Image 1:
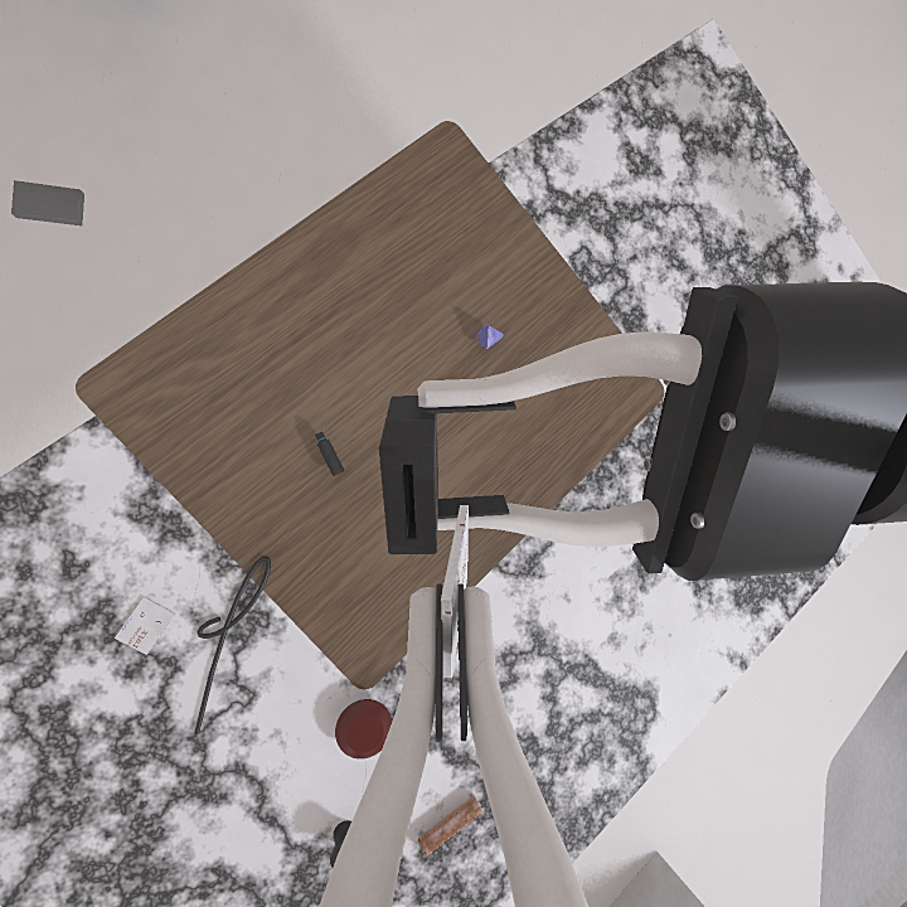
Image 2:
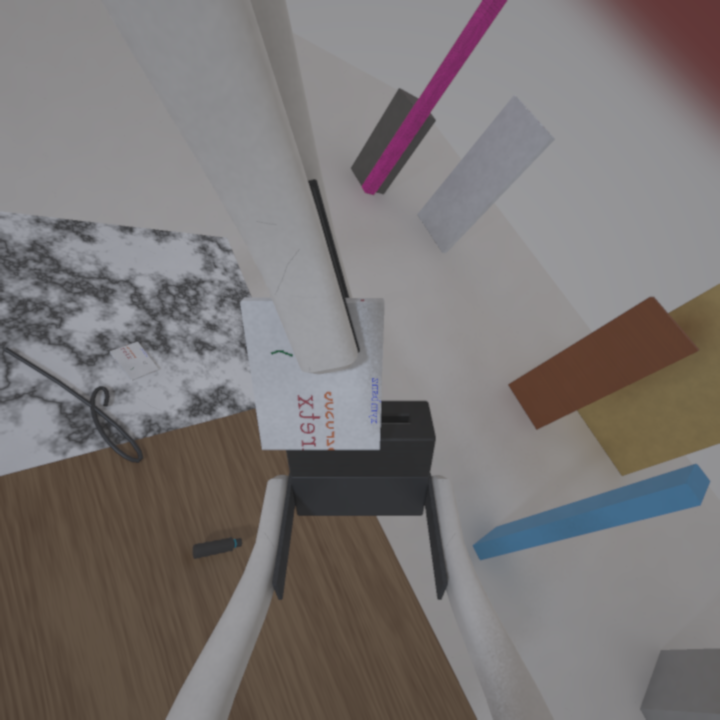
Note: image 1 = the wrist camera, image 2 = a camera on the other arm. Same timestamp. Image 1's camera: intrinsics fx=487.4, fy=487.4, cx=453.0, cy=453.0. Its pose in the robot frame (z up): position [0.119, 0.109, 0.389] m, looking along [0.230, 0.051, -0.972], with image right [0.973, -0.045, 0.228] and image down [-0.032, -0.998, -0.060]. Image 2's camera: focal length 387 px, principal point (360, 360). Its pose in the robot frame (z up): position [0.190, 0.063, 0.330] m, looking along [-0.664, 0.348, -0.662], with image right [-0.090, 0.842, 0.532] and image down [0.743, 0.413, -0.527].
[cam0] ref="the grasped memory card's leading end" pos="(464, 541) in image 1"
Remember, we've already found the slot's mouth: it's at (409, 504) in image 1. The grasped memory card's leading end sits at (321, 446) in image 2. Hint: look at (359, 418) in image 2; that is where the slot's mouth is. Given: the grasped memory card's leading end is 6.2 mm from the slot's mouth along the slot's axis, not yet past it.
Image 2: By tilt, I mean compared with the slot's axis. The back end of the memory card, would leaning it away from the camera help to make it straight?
No

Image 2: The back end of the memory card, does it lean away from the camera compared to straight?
Yes

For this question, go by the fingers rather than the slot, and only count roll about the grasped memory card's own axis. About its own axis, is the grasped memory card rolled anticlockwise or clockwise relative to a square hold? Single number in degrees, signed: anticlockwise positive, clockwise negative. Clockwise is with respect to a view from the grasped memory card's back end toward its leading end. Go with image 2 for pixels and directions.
0

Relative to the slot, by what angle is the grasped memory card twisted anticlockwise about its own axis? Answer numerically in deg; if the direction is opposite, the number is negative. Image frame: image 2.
0

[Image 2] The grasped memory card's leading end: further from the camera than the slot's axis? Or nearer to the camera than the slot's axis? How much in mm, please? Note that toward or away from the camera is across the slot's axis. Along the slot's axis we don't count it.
13.8 mm nearer

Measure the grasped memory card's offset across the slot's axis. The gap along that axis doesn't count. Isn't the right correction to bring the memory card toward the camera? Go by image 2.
No
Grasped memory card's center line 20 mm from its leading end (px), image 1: (454, 598)
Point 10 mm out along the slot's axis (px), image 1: (407, 527)
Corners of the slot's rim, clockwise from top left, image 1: (402, 464), (412, 464), (416, 539), (407, 539)
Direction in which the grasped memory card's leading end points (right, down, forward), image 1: [0.13, -0.49, 0.86]
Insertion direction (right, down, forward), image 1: [-0.01, -0.50, 0.87]
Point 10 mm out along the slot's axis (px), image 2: (359, 387)
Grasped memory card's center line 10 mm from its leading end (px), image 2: (319, 407)
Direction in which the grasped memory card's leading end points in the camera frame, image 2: [0.00, 0.88, 0.47]
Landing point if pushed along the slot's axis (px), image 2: (323, 465)
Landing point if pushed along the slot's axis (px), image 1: (463, 527)
